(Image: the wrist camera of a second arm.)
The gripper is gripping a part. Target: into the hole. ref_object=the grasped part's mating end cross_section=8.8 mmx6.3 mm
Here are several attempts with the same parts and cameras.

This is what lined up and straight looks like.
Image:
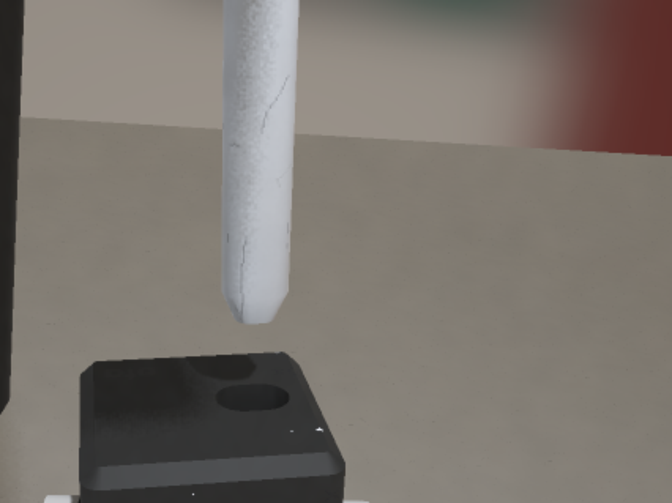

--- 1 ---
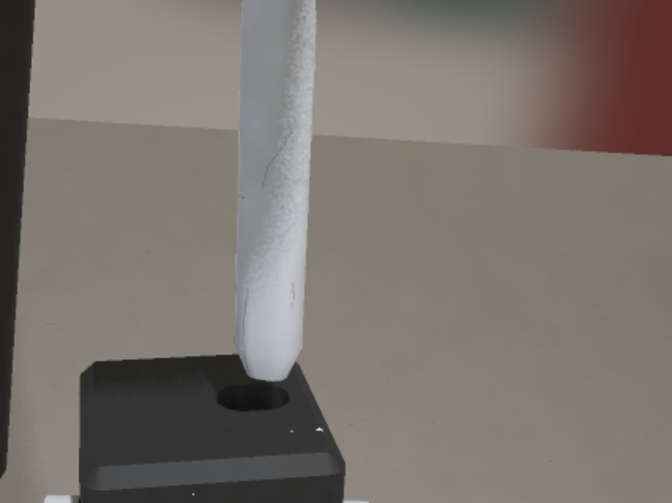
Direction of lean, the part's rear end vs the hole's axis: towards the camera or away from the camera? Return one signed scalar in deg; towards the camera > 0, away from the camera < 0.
-4.4

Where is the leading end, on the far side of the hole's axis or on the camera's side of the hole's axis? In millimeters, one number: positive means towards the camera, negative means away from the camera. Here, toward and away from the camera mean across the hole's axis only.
+4.7

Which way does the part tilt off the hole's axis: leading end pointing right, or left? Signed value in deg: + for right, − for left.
-0.2
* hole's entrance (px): [252, 397]

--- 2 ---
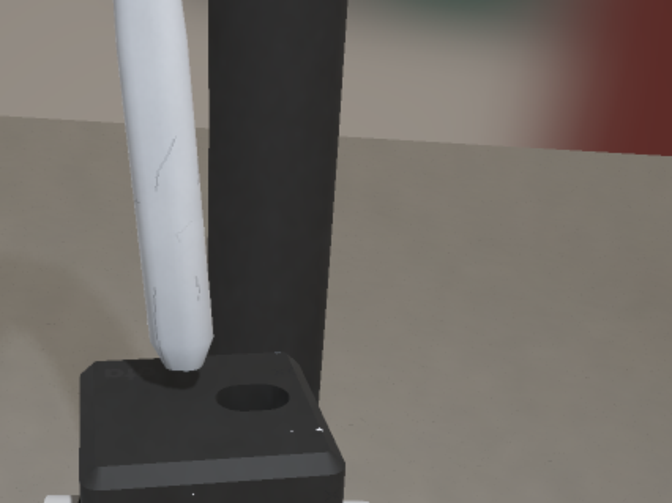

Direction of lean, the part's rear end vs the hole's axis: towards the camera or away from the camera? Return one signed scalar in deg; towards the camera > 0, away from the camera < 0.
-2.4

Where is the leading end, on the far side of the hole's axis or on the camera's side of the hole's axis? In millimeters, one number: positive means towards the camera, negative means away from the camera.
-2.0

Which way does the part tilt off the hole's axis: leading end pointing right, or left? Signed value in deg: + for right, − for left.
+4.8
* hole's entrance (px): [252, 397]

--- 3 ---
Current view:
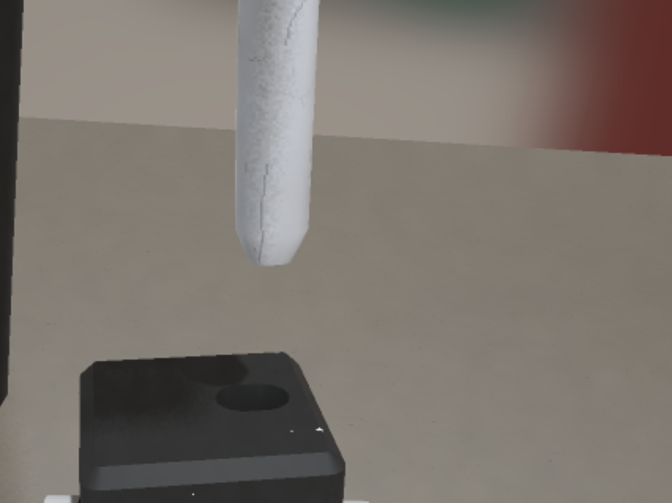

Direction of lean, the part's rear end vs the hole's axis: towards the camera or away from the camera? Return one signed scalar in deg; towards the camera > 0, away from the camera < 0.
-0.5

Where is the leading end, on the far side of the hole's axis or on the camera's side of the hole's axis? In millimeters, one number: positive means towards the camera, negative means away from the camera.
+8.4

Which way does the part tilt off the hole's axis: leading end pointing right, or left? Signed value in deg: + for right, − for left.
-0.2
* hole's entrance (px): [252, 397]

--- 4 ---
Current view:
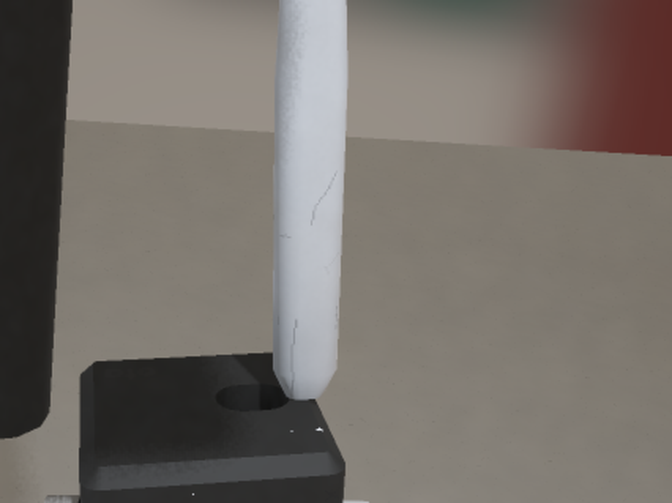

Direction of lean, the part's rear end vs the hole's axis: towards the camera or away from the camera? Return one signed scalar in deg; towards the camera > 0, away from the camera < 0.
0.0

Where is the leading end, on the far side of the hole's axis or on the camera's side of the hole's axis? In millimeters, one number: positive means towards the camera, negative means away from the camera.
-1.4

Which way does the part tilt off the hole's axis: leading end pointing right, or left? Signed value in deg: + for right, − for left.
+1.2
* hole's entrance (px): [252, 397]

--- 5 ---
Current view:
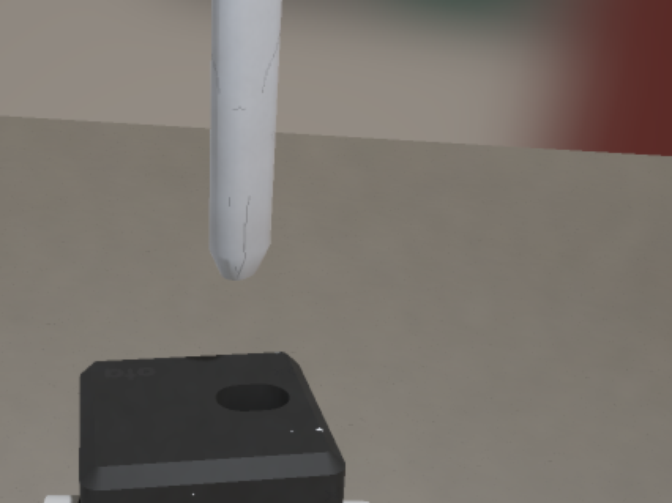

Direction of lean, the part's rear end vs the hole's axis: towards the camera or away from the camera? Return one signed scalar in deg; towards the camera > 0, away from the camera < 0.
+7.1

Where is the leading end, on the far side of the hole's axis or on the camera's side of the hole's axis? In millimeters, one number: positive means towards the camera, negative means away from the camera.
-3.9

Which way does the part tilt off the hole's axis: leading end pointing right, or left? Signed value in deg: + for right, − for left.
-0.9
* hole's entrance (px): [252, 397]

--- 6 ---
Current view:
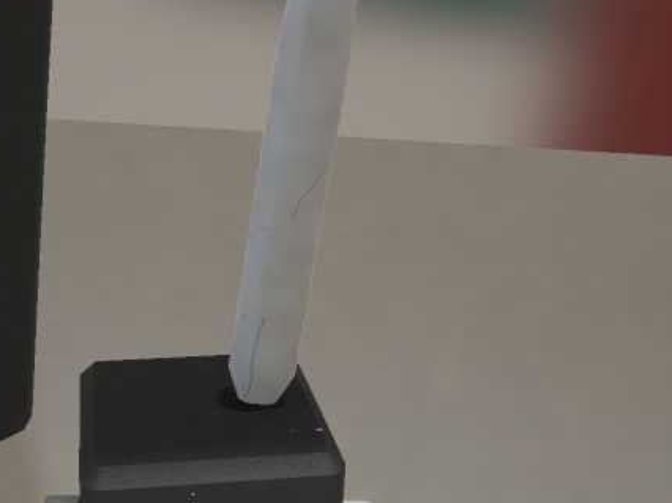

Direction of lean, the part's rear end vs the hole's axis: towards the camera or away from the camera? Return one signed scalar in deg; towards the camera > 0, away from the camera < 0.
-3.6

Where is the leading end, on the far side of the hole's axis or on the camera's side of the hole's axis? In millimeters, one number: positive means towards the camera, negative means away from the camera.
+4.3

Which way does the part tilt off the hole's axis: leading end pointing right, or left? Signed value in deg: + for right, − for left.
-7.2
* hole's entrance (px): [252, 397]

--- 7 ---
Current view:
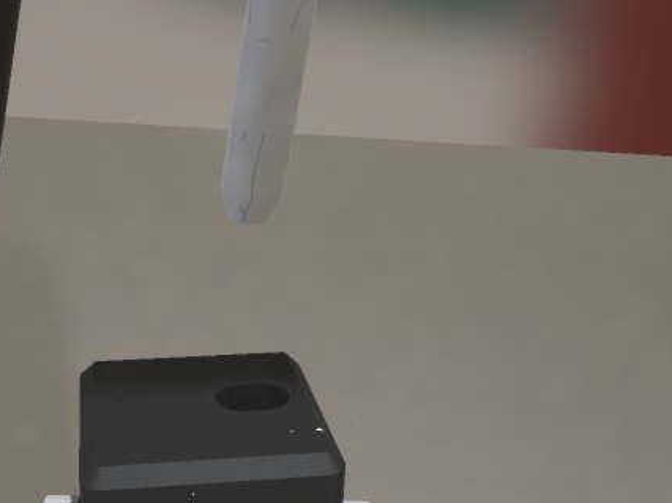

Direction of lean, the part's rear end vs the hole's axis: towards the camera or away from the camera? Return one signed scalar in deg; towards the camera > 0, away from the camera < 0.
-0.2

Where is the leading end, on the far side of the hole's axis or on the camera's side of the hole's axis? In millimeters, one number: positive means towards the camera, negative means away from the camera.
-7.1

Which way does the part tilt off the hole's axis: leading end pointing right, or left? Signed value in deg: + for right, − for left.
-7.6
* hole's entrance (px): [252, 397]
